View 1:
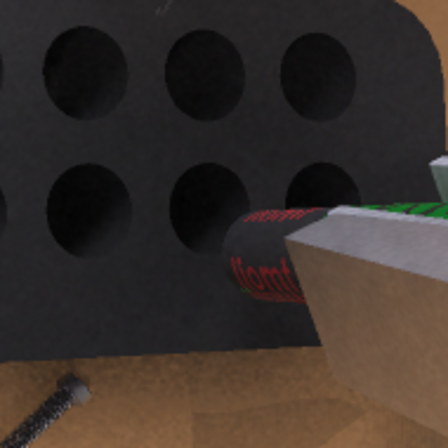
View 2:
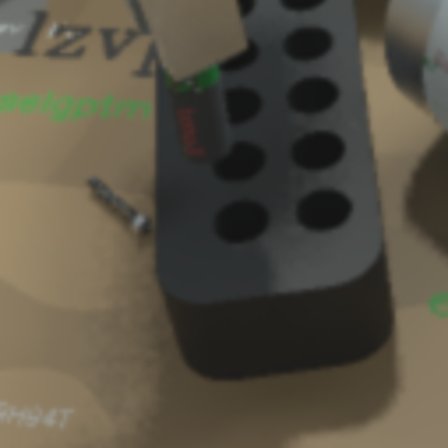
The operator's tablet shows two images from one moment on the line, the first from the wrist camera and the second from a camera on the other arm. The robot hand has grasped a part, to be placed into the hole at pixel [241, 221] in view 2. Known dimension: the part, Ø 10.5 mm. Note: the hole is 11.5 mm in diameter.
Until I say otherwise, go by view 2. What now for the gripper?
Tilt the part's back end 2.7° left and 5.1° closer to the camera, pivoting on its tip. Move the part 3 mm right and 15 mm closer to the camera. Then slide it straight in.
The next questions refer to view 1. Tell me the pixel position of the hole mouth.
[323, 207]
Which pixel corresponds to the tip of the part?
[261, 255]
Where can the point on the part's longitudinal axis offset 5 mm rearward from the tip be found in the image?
[283, 255]
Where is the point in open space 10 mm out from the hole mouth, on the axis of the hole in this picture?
[378, 207]
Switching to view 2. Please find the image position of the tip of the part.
[206, 148]
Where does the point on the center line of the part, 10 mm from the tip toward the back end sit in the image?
[199, 109]
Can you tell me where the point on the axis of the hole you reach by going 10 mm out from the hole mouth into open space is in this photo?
[232, 187]
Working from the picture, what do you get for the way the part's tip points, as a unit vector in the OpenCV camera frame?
[0.08, 0.77, 0.63]
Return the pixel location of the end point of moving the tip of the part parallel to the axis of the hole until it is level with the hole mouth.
[212, 172]
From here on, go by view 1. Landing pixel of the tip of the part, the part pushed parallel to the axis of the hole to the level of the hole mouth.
[225, 252]
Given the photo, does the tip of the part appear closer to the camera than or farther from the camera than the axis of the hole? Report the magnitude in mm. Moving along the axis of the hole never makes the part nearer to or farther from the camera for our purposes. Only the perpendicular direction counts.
14 mm closer
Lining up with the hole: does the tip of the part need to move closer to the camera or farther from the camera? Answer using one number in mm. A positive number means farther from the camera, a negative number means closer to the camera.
+14
